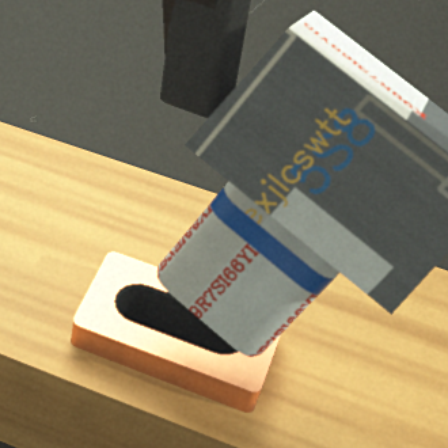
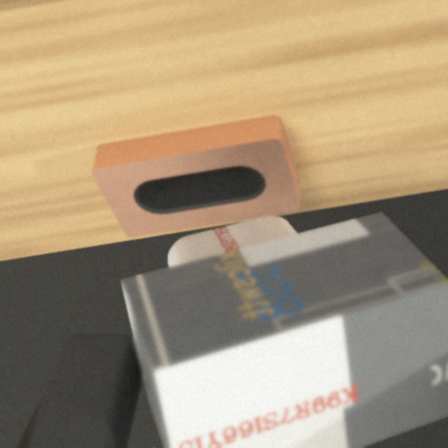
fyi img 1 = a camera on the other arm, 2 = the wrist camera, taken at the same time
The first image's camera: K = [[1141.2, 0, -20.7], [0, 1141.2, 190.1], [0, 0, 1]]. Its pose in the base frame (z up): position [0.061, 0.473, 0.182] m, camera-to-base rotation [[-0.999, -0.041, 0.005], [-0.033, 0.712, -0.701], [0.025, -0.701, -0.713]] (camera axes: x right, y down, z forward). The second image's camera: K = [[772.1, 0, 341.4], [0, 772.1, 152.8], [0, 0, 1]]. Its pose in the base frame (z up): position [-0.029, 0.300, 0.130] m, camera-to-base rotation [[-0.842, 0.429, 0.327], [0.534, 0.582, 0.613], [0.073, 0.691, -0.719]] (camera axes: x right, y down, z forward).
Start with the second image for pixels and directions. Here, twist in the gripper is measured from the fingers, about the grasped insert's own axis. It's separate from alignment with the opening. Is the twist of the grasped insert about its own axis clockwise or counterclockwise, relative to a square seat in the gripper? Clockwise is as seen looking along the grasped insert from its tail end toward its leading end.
counterclockwise
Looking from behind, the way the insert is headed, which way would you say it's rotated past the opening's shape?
Clockwise.
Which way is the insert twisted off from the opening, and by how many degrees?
Clockwise, 9°
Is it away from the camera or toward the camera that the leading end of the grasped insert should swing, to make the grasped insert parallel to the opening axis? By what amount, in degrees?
toward, 28°
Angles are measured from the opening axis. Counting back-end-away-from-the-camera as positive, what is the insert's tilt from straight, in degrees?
-28 degrees
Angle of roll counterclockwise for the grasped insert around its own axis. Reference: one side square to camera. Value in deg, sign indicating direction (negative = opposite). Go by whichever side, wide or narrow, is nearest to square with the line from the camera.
-20
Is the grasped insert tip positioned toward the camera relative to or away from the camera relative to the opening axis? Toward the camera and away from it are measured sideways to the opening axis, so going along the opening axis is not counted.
away
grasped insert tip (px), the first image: x=206, y=312
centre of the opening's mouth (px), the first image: x=180, y=318
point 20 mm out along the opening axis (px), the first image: x=201, y=228
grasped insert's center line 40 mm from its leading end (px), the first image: x=397, y=100
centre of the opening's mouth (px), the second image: x=199, y=190
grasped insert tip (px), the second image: x=229, y=244
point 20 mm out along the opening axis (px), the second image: x=191, y=297
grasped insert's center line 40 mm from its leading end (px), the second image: x=319, y=389
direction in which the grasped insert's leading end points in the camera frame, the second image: [-0.36, -0.28, 0.89]
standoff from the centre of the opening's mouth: 8.2 mm
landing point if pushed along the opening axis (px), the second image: x=231, y=203
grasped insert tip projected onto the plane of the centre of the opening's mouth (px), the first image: x=197, y=347
